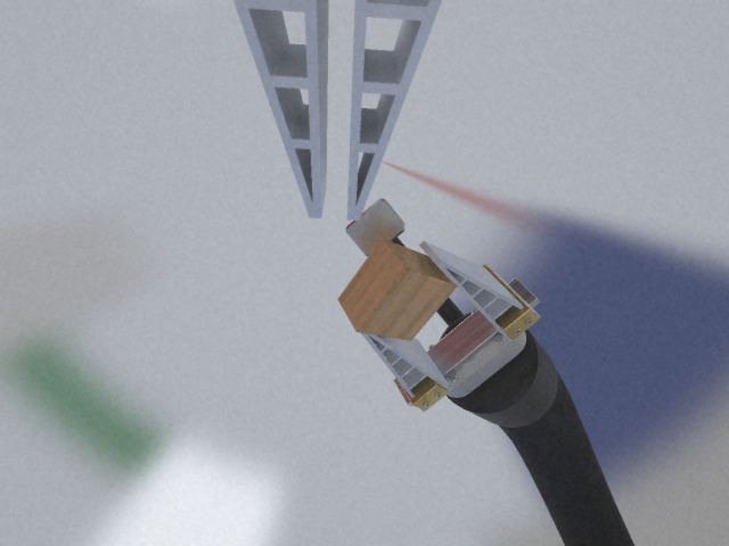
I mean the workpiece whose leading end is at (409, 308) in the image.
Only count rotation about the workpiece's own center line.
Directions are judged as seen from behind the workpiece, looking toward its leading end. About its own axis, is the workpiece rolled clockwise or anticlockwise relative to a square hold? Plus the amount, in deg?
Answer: clockwise, 16°

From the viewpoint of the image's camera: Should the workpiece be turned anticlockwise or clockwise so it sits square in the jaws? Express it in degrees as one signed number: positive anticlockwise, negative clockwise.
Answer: -16

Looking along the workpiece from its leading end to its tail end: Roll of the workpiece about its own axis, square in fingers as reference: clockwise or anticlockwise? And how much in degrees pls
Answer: anticlockwise, 16°
